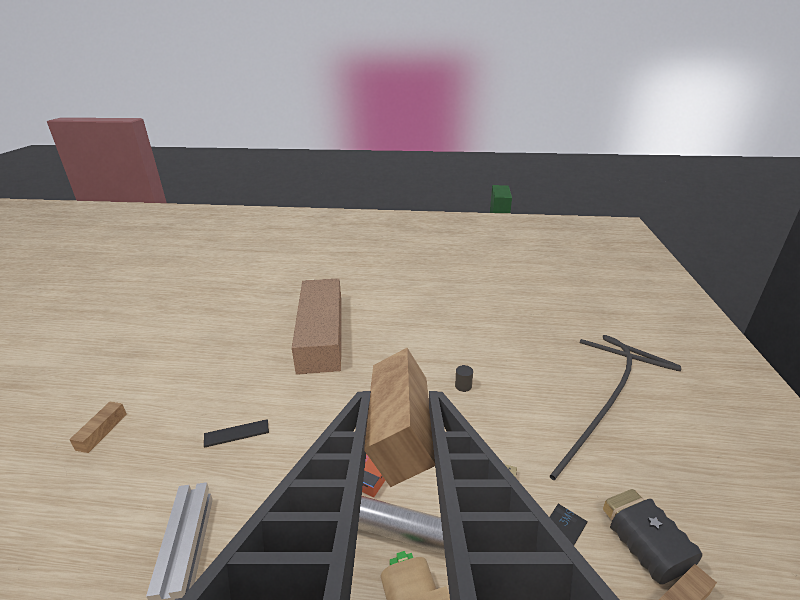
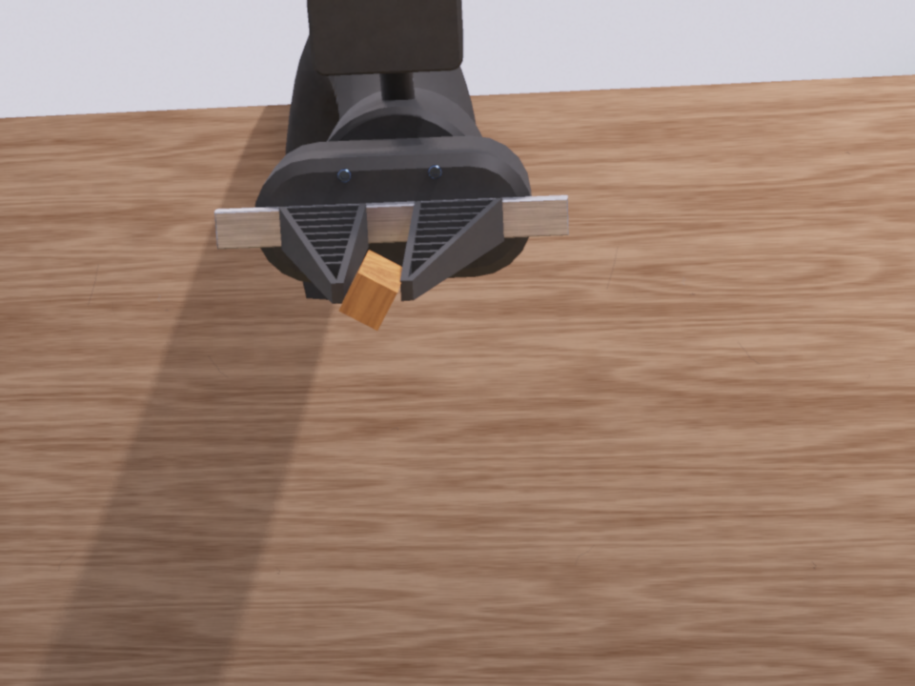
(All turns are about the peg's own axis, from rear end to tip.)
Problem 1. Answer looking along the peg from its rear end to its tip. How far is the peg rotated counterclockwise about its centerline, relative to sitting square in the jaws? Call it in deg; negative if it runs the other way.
30

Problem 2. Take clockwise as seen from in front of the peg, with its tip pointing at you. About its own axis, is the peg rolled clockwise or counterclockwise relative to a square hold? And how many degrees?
Clockwise, 30°

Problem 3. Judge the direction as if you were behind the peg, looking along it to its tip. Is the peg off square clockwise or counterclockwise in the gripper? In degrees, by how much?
Counterclockwise, 30°
